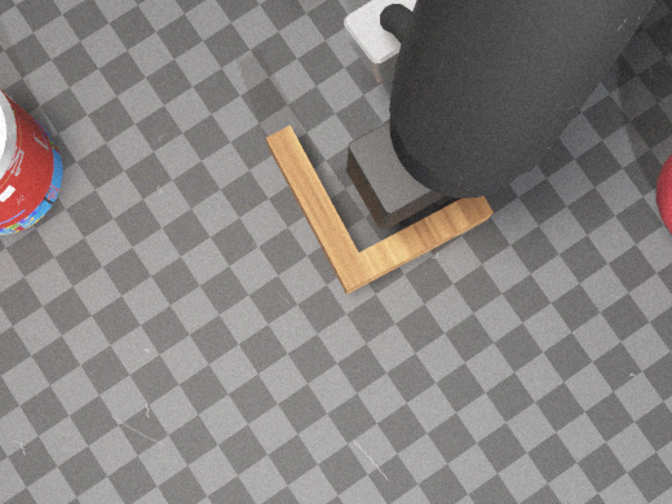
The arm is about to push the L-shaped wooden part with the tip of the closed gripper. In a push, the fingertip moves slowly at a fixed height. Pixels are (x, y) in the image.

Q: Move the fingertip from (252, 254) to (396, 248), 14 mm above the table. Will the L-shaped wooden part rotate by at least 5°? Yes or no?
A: Yes
